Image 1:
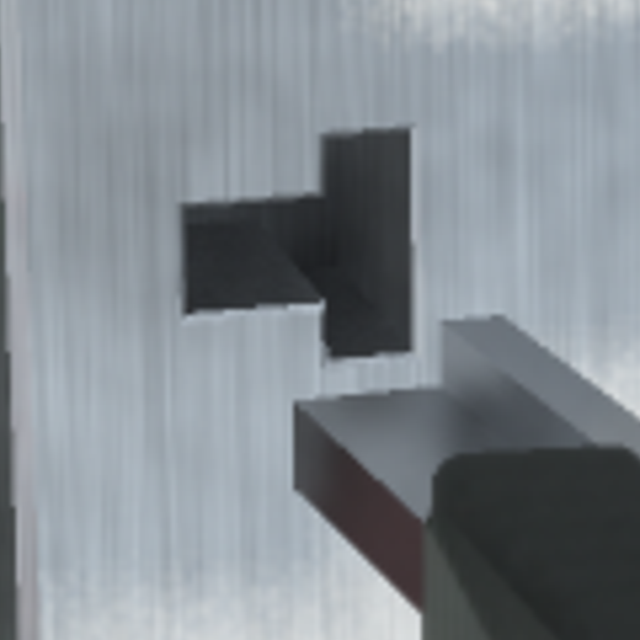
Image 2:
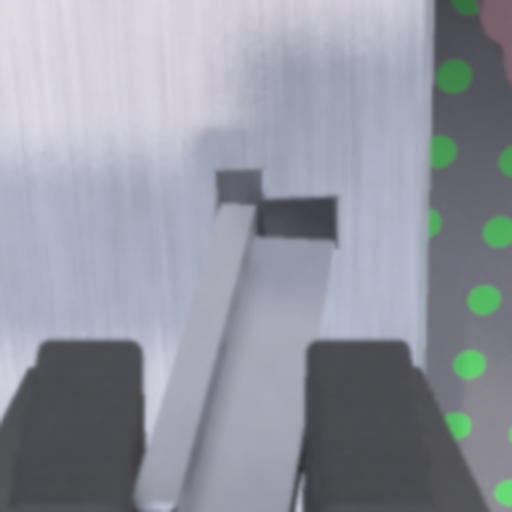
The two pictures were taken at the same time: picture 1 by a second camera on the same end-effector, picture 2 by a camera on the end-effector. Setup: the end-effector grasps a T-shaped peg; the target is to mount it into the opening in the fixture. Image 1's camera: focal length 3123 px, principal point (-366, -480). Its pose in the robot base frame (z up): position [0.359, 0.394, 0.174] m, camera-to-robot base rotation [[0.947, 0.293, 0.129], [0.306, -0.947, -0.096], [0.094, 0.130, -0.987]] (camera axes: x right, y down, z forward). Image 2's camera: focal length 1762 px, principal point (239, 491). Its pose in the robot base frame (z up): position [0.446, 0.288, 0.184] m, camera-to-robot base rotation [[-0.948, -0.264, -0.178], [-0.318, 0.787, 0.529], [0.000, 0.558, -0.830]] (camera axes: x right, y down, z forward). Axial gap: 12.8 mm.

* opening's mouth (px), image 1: (301, 254)
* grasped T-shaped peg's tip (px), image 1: (392, 428)
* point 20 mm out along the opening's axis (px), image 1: (445, 426)
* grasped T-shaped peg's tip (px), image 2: (278, 256)
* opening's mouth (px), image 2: (277, 227)
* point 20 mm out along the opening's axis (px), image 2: (282, 329)
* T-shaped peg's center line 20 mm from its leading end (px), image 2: (252, 372)
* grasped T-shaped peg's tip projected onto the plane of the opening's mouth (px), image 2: (276, 195)
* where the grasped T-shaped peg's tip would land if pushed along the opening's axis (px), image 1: (304, 318)
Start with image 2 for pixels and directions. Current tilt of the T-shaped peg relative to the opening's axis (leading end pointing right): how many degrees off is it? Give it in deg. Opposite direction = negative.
+7
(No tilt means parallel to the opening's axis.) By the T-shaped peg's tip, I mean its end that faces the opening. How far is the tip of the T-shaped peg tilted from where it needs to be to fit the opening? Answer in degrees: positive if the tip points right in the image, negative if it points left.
+7°
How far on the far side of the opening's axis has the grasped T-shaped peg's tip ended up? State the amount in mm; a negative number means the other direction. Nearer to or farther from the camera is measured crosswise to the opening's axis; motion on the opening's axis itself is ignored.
-3
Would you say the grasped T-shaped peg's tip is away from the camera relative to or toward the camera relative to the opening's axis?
toward
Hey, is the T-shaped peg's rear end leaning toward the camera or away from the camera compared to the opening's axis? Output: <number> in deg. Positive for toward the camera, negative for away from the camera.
0
